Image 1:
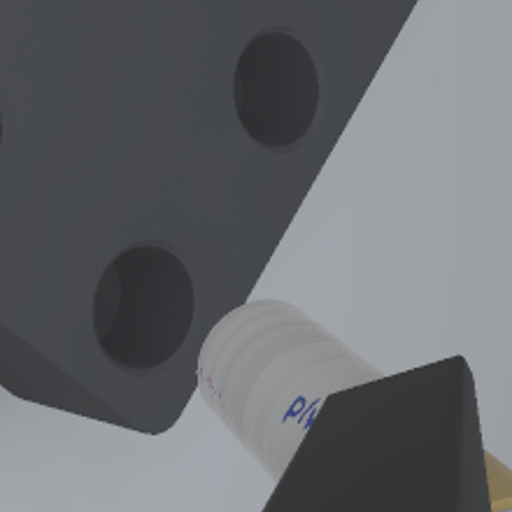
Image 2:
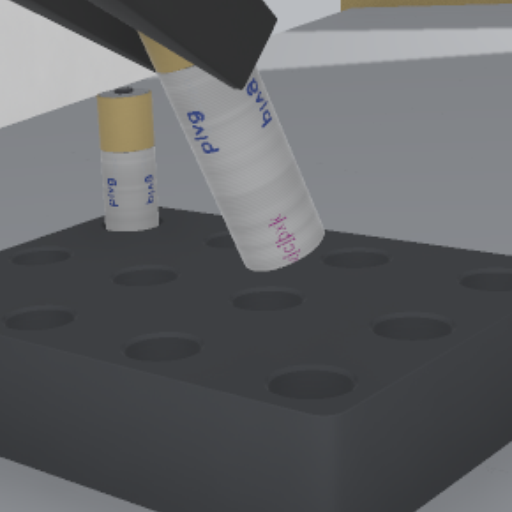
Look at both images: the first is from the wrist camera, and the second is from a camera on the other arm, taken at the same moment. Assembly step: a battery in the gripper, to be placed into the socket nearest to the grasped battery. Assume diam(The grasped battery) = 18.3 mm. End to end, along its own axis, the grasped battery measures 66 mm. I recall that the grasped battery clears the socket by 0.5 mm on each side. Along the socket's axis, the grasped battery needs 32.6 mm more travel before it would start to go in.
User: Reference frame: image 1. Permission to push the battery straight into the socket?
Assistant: No. Tilt the battery's rear end 14 deg toward the top of the picture and 19 deg to the far side, pivoting on its tip. Move the battery 5.1 mm toward the top of the picture and 4.7 mm to the far side. Then slide it straight in.
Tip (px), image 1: [261, 363]
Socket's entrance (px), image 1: [149, 307]
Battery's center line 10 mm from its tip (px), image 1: [287, 388]
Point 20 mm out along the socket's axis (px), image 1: [232, 321]
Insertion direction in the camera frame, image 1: [-0.70, -0.06, 0.71]
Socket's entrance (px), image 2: [310, 381]
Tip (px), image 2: [284, 247]
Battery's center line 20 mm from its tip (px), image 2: [249, 167]
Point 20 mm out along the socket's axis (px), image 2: [310, 297]
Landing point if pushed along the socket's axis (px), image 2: [286, 388]
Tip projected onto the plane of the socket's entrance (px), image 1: [119, 336]
